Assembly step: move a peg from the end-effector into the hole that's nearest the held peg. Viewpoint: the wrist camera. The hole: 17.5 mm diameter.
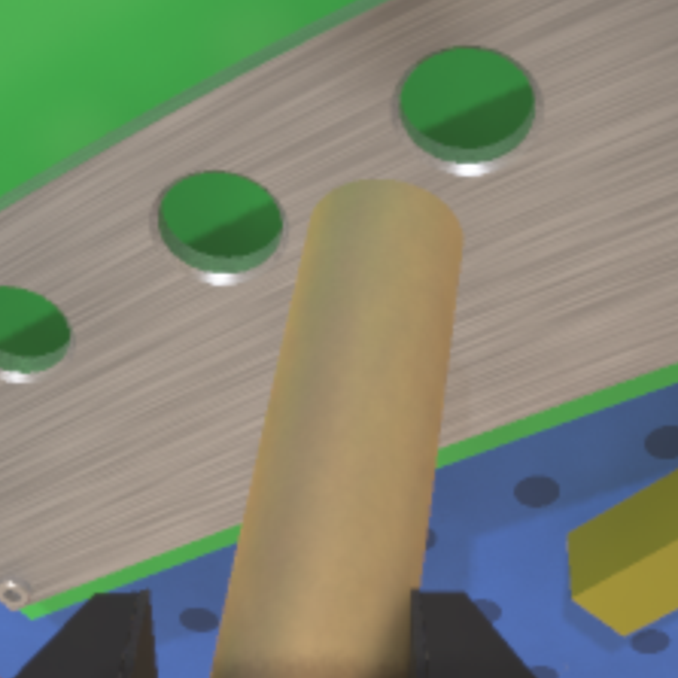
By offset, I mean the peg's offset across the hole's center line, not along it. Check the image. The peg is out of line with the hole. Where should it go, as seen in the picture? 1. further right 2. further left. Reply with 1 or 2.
1

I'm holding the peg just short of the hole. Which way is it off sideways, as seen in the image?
Left.

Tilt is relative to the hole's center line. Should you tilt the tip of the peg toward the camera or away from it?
away

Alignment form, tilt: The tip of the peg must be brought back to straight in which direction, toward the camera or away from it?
The tip must be brought back 9° away from the camera.

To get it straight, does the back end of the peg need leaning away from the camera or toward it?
Toward the camera

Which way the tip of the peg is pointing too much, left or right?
It points too much to the right.
